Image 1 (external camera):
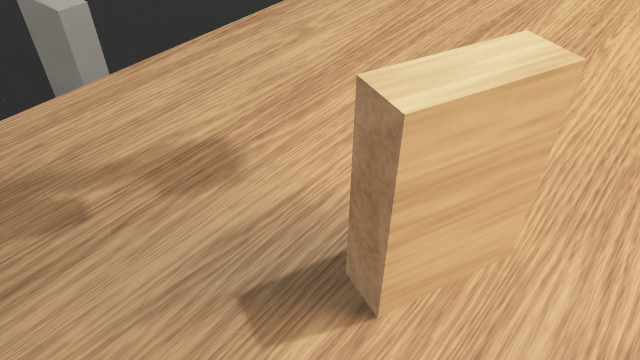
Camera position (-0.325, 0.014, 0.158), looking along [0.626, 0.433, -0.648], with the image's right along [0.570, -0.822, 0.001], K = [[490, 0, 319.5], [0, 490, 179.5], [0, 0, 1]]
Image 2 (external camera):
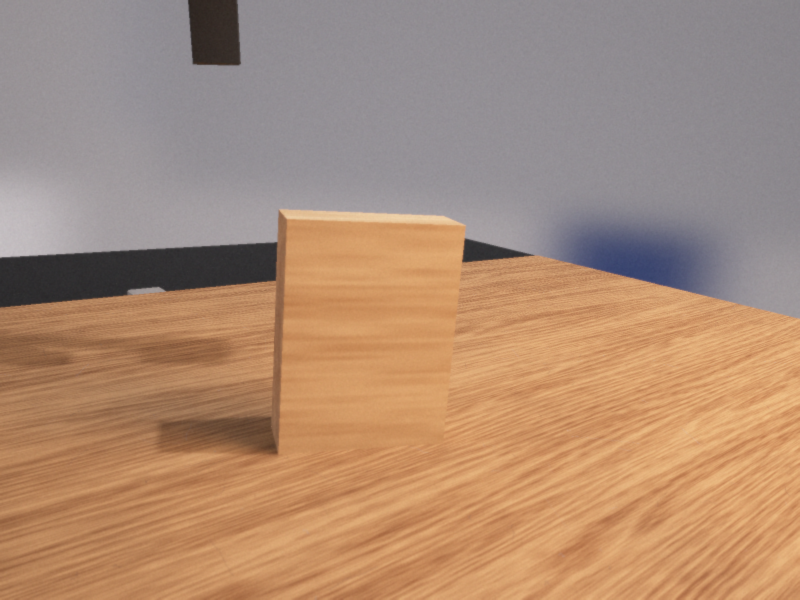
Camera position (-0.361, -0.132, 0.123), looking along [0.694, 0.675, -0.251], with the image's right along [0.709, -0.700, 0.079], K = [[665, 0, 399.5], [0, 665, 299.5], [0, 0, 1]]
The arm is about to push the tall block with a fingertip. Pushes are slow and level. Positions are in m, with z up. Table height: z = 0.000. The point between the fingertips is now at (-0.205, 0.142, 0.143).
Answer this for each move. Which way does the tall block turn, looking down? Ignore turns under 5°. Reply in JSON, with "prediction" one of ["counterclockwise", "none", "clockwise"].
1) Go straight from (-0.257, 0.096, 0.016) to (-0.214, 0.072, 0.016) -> {"prediction": "none"}
